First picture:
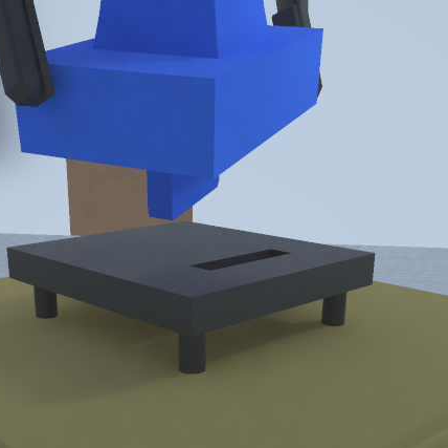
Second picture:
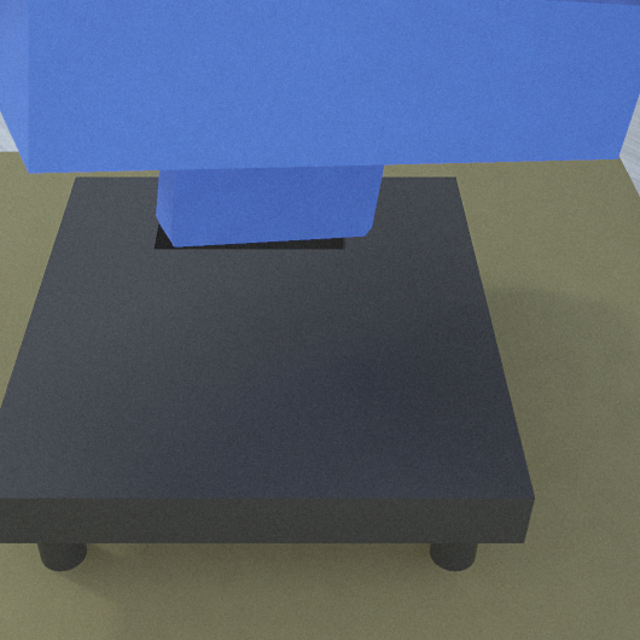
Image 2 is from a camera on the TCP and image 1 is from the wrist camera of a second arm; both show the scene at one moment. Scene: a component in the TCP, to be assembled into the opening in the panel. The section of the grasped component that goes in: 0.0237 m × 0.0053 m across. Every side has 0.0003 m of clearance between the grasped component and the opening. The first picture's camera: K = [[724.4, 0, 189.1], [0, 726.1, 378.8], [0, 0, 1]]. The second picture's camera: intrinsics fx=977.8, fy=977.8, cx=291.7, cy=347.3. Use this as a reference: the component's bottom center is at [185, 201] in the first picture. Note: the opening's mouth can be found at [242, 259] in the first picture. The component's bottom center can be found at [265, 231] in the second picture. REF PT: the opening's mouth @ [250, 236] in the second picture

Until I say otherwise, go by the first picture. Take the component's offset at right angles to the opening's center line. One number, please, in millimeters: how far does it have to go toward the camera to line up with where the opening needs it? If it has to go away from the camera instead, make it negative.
+8.4 mm
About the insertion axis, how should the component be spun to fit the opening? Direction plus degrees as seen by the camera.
CW 22°
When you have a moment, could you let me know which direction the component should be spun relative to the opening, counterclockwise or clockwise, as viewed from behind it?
Clockwise
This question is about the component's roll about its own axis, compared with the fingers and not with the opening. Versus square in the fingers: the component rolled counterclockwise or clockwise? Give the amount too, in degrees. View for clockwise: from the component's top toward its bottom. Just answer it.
23 degrees counterclockwise
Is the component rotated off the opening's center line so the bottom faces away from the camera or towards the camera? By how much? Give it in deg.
12 degrees away
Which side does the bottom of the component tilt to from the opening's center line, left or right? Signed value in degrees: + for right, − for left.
0
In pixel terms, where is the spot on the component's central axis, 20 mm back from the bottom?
[185, 100]
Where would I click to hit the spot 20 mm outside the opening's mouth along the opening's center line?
[245, 156]
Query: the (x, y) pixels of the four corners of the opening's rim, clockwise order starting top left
[188, 265], [270, 249], [292, 253], [210, 270]
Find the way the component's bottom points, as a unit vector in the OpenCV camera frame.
[0.00, 0.84, 0.54]
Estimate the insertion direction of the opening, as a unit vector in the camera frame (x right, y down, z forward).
[0.00, 0.93, 0.36]
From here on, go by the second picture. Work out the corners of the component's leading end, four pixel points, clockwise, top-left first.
[160, 225], [345, 217], [364, 236], [174, 247]
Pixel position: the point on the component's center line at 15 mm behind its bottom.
[283, 99]
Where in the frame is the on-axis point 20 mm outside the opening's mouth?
[245, 91]
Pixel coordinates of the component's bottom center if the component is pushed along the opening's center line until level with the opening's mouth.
[266, 304]
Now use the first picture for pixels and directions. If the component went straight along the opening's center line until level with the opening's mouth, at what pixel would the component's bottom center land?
[185, 250]
